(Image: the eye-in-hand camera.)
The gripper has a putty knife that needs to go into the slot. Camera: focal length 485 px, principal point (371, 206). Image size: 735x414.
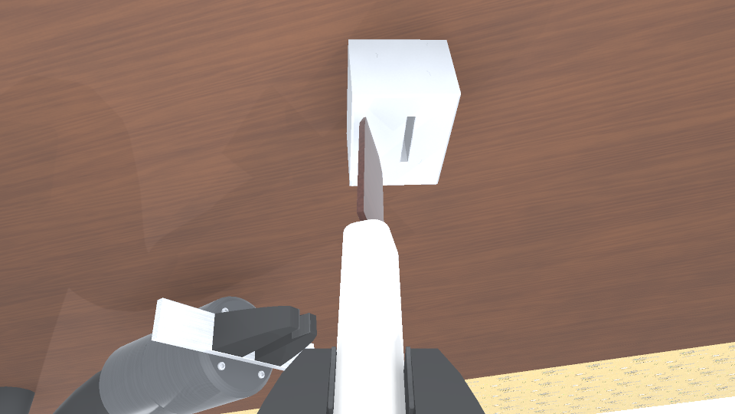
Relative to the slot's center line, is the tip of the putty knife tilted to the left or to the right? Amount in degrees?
right, 3 degrees
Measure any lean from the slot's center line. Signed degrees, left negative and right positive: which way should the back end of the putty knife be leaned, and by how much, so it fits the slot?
+3°
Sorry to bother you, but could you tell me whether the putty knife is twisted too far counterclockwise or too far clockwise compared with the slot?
Counterclockwise
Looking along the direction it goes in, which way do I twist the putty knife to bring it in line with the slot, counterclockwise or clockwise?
Twist it 18° clockwise.
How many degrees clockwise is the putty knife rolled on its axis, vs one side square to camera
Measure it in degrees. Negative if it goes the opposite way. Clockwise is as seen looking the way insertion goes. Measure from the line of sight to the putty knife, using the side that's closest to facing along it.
-15
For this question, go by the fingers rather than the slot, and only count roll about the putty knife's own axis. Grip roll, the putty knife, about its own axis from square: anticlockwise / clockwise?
anticlockwise
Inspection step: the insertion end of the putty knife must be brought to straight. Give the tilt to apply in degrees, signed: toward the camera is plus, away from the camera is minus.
11°
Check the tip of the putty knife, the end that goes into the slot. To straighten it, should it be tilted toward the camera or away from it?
Toward the camera
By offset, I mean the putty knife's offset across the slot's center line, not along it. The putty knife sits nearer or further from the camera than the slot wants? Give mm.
Nearer, 9 mm.
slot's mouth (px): (407, 140)
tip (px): (371, 137)
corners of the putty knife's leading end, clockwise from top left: (363, 117), (365, 116), (379, 156), (376, 157)
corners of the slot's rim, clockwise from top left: (407, 117), (415, 116), (407, 162), (400, 162)
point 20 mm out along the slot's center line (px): (413, 177)
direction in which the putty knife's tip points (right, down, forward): [0.00, -0.69, 0.73]
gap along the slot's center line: 4 mm
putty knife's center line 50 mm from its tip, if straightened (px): (381, 241)
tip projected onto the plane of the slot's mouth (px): (370, 131)
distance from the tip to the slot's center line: 17 mm
